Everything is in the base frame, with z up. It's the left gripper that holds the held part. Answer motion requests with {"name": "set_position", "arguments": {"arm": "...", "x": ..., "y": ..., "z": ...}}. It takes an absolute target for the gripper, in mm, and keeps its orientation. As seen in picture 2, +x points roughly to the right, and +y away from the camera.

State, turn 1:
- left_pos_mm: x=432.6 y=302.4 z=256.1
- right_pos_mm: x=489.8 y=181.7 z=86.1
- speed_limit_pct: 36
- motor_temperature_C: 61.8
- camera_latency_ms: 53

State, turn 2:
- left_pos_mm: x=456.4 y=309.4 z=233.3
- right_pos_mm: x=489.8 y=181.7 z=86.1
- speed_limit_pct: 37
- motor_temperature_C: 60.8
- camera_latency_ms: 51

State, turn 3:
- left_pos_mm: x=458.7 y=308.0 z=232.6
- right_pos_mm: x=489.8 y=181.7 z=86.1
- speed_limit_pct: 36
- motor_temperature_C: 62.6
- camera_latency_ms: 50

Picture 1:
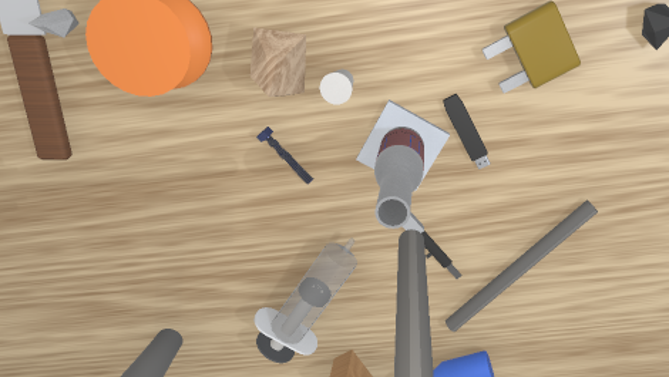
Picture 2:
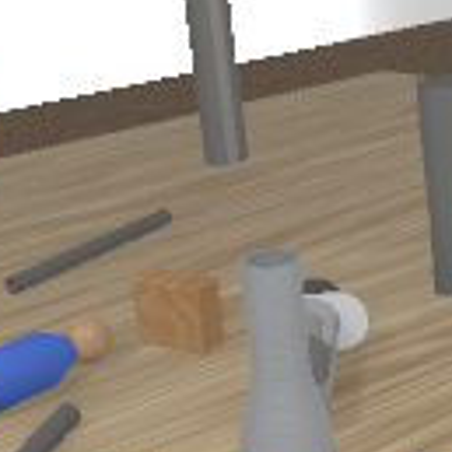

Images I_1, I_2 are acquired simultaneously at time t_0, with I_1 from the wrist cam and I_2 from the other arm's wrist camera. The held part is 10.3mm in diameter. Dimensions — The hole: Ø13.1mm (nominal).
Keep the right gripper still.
{"name": "set_position", "arguments": {"arm": "right", "x": 489.8, "y": 181.7, "z": 86.1}}
